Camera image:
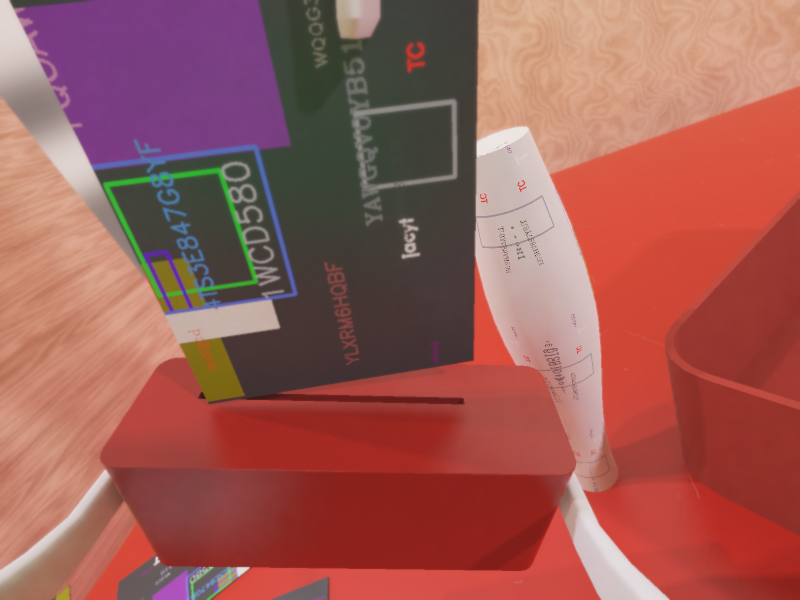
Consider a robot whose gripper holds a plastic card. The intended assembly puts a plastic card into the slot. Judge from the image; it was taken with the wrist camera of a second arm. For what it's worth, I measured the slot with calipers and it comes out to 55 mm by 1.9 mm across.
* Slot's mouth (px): (332, 398)
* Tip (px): (344, 381)
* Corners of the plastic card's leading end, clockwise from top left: (217, 400), (466, 359), (467, 362), (216, 403)
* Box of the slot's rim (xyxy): [200, 391, 462, 404]
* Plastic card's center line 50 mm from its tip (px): (286, 123)
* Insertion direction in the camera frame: [-0.04, 0.82, 0.57]
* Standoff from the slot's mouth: 4.3 mm
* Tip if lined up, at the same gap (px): (331, 383)
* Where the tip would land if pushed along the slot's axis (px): (344, 395)
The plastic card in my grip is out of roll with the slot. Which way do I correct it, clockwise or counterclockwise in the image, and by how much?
Clockwise, by 8°.
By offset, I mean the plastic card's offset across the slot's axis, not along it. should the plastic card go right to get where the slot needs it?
no
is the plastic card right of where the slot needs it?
yes
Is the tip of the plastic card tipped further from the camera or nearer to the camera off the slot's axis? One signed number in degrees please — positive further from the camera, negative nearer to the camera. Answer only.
-1
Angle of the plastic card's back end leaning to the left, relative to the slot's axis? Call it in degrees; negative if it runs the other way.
7
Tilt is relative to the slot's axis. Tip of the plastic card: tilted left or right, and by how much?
Right by 7°
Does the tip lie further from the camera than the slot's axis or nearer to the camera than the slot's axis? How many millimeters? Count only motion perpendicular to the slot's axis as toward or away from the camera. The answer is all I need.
Further, 0.3 mm
